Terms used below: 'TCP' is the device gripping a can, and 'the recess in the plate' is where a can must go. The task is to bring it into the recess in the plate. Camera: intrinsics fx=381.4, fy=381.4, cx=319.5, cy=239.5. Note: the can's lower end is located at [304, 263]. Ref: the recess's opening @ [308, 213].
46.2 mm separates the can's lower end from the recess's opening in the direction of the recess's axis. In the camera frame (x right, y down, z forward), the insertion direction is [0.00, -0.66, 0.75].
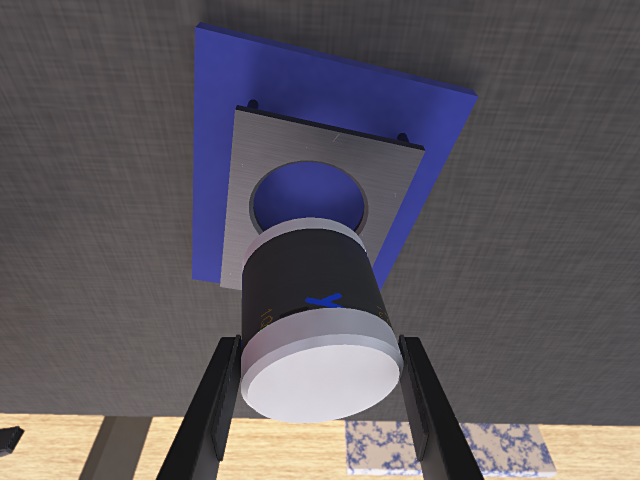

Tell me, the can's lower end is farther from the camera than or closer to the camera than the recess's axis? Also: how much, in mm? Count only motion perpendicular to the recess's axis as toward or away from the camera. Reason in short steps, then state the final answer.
Leading end at [304, 263], recess at [308, 213]
Gap along the axis ≈ 46.2 mm
Pushed straight in, it lands at [307, 198]
Its miss has a component of 14.9 px closer to the camera
Scale that way ≈ 1.58 px/mm
Offset = 14.9 / 1.58 = 9.4 mm
Answer: closer, 9.4 mm
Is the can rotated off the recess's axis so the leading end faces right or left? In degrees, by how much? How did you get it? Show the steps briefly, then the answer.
Leading end at [304, 263]
50 mm back along its center line: [322, 374]
If it were straight, that would be at [300, 375]
The difference has a component of 22.6 px right
At about 3.17 px/mm, that's 22.6 / 3.17 = 7.1 mm
Its rear end leans asin(7.1 / 50) = 8° that way, so its leading end points left
Answer: left, 8°
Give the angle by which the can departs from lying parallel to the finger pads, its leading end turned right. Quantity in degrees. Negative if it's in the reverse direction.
-8
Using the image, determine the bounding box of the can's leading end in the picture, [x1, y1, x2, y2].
[247, 218, 359, 299]
